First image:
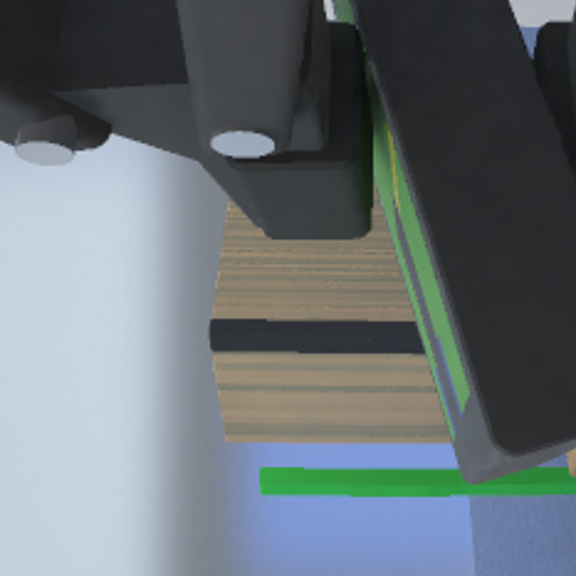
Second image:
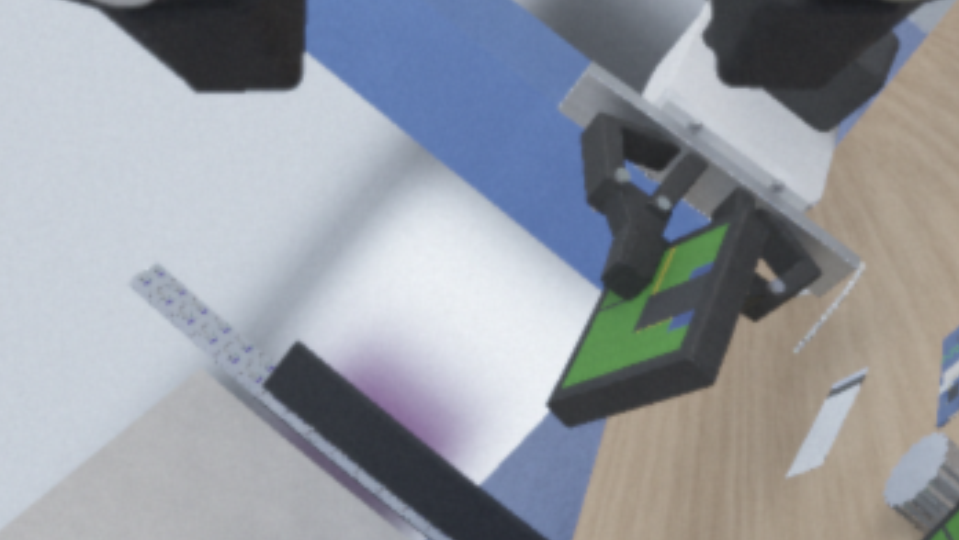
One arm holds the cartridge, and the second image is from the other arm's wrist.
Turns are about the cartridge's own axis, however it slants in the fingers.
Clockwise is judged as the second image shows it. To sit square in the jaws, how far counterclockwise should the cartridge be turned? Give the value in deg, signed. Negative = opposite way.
15.9
